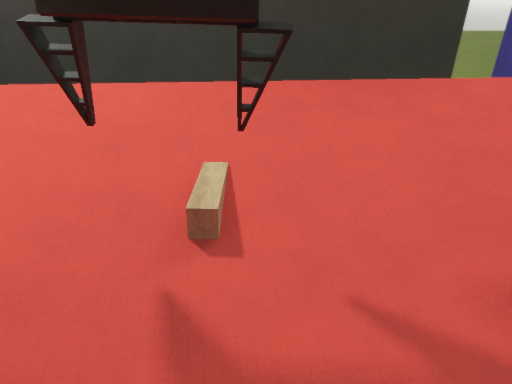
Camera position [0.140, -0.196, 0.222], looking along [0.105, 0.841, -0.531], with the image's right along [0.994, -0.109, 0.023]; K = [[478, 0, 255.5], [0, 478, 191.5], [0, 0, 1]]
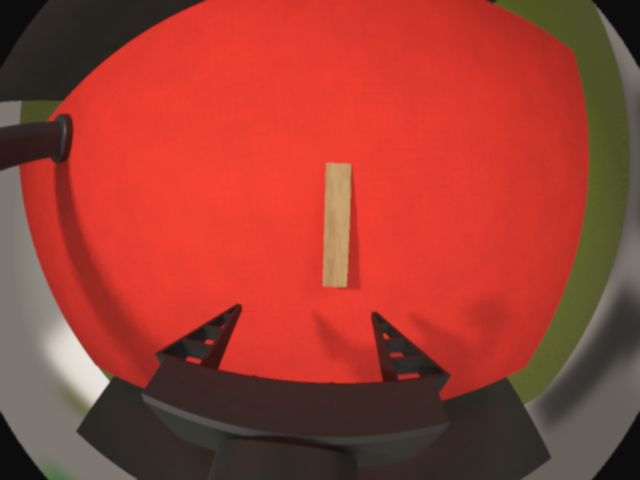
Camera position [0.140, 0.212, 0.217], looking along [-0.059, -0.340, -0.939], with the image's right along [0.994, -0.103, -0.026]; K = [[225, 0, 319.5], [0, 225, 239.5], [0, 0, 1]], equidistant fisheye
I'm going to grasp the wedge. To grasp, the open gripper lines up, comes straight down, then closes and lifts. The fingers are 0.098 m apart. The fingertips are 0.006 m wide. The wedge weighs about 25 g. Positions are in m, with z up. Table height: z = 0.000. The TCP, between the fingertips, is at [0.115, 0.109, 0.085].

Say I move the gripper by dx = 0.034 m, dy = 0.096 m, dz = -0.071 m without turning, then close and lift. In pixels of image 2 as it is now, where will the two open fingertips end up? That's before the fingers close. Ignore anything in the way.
[281, 166] and [390, 172]

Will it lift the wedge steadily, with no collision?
No.
